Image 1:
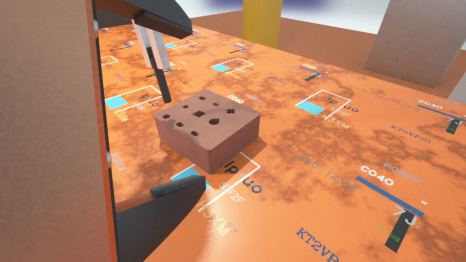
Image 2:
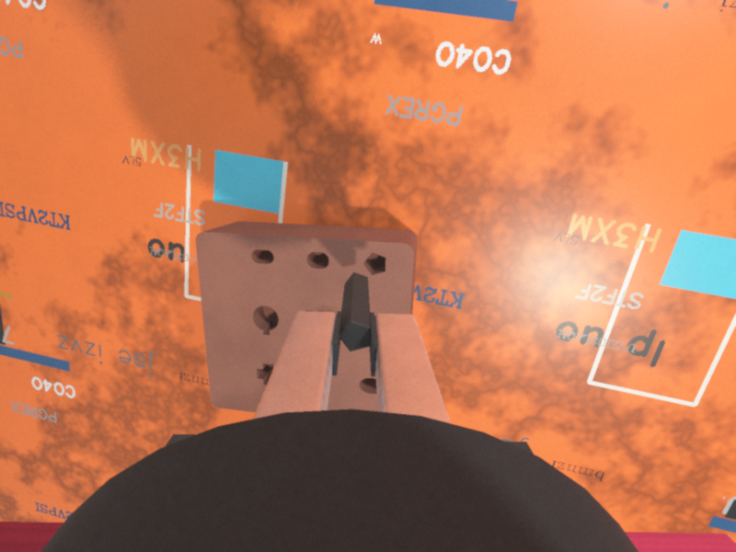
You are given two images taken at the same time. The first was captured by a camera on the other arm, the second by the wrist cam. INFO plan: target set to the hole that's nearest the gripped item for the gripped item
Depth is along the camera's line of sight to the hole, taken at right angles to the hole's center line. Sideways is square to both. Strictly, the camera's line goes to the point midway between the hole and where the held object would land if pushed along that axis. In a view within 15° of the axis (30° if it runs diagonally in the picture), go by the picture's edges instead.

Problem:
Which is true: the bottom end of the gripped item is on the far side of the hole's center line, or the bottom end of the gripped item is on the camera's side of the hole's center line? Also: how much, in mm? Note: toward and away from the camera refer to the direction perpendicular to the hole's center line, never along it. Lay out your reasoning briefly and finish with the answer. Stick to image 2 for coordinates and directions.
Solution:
Image 2: tip at (357, 283), hole at (375, 264)
Image 1: tip at (167, 102), hole at (166, 116)
Let g be the gap along the axis, d the offset away from image 2's camera, and s the offset to the right in image 2
s ≈ -2.4 mm
In image 2 it looks 11.3 mm out along the axis: 0.27 g + 0.96 d + 0.02 s = 11.3
In image 1 it looks 17.8 mm out along the axis: 0.85 g + 0.53 s = 17.8
Solving: g = 22.4 mm, d = 5.5 mm
Answer: 5.5 mm to the far side
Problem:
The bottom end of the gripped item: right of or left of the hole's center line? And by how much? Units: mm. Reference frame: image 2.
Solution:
2.4 mm left
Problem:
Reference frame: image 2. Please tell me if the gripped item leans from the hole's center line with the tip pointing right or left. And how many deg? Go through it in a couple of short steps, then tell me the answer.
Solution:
Tip at (357, 283)
50 mm back along its center line: (356, 329)
If it were straight, that would be at (329, 326)
The difference has a component of 24.2 px right
At about 3.11 px/mm, that's 24.2 / 3.11 = 7.8 mm
Its tail end leans asin(7.8 / 50) = 9° that way, so its tip points left
Answer: 9° left
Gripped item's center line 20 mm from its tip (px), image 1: (163, 87)
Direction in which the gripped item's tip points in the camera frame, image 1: [0.12, 0.85, 0.51]
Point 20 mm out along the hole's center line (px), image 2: (369, 274)
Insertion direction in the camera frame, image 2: [0.16, -0.28, 0.95]
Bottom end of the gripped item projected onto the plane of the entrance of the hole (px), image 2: (365, 270)
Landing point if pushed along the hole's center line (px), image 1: (170, 116)
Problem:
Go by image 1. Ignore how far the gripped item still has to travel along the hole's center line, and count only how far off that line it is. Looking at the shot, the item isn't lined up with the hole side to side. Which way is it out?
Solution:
Right
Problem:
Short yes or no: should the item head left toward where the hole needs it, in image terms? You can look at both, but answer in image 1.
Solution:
Yes
